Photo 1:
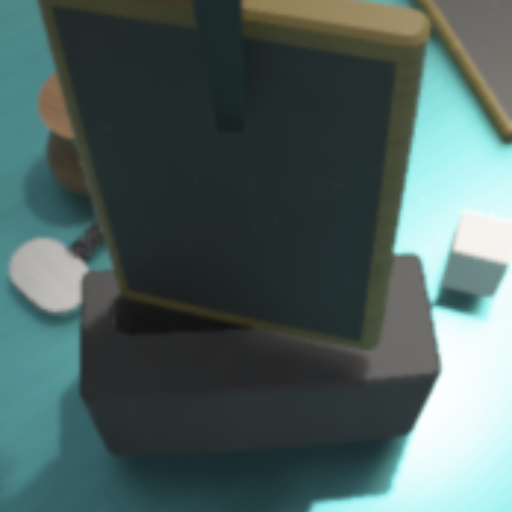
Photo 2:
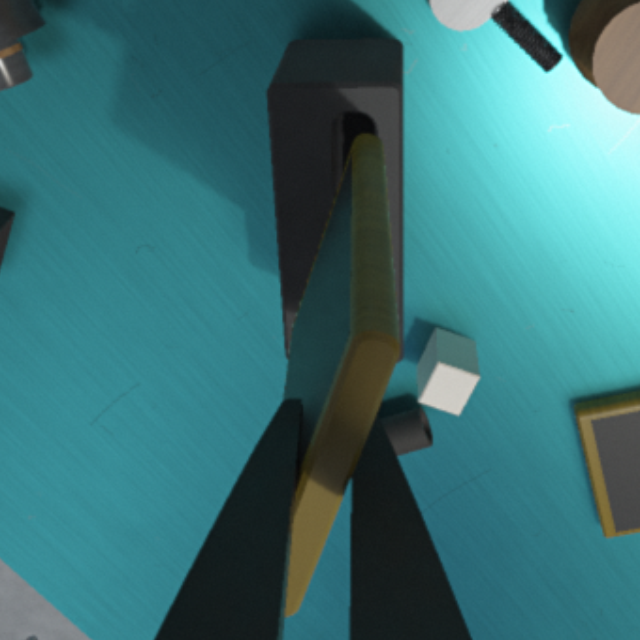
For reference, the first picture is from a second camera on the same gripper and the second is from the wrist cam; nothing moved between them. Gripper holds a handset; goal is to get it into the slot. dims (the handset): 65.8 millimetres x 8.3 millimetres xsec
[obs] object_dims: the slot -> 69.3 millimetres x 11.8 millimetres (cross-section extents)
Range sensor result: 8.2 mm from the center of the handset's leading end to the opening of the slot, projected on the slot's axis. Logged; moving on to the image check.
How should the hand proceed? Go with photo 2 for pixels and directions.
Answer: Swing the handset's back end 2.5° left and 2.2° to the far side, pivoting on its tip. Turn it 18.9° counterclockwise, as seen from its back end. Move the handset 5.3 mm right. Then push it straight in.
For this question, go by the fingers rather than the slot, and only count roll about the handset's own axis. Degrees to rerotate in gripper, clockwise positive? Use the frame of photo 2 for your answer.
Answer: -17.1°
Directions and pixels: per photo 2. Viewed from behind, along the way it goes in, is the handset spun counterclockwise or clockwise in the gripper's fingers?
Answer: clockwise
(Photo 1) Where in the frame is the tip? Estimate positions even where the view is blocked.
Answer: (247, 312)
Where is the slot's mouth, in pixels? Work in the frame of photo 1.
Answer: (246, 307)
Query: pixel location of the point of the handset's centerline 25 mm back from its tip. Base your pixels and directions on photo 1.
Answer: (243, 259)
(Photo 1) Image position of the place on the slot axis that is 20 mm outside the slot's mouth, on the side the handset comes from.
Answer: (245, 270)
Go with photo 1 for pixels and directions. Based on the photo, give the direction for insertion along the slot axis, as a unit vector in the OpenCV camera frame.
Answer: [-0.03, 0.64, 0.77]
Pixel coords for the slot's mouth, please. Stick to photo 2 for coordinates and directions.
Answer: (356, 227)
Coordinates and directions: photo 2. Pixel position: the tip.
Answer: (335, 240)
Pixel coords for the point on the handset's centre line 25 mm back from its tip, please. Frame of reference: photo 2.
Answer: (333, 281)
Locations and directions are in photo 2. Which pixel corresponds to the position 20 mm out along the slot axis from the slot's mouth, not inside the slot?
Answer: (352, 260)
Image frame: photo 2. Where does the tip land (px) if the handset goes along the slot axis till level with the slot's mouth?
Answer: (337, 227)
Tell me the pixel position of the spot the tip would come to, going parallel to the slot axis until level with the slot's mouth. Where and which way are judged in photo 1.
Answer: (247, 326)
